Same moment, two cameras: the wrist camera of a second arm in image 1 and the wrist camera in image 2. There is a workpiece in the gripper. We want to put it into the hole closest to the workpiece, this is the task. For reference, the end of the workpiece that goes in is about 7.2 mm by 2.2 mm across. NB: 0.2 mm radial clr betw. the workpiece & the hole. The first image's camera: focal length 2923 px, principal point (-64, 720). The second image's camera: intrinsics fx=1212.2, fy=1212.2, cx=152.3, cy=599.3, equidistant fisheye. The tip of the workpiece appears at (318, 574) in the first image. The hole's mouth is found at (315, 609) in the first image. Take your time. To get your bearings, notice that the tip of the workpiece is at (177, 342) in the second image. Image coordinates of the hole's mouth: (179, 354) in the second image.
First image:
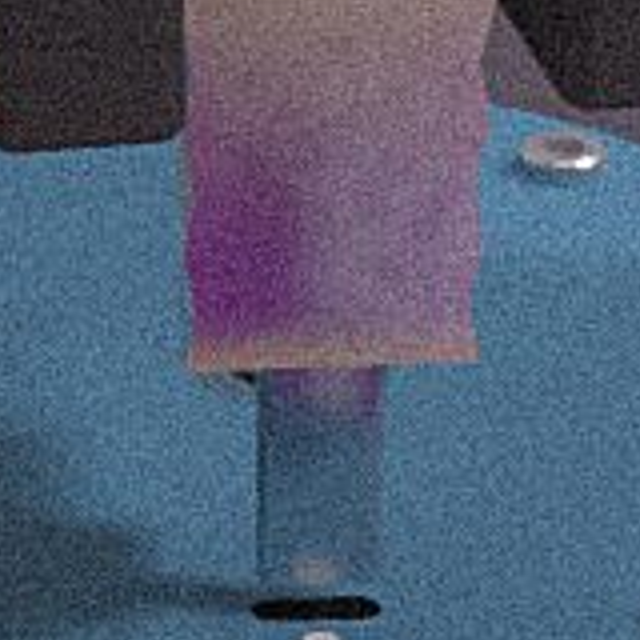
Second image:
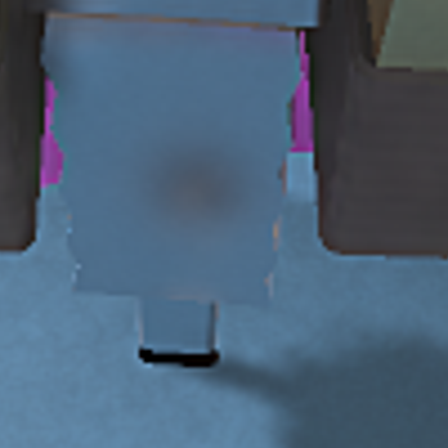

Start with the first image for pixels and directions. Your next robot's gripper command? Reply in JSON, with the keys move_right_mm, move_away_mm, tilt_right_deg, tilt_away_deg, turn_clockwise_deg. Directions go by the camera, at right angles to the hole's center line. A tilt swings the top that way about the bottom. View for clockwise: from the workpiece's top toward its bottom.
{"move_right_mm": -0.1, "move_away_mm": -0.1, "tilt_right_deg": 0, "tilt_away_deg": 0, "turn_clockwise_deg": 0}
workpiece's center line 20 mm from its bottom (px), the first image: (324, 258)
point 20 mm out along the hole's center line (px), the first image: (320, 298)
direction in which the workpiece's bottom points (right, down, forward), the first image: [0.06, 0.83, 0.56]
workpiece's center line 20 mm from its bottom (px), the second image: (177, 214)
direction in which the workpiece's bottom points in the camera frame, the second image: [0.02, 0.31, 0.95]
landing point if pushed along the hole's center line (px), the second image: (177, 355)
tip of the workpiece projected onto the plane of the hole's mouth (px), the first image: (318, 608)
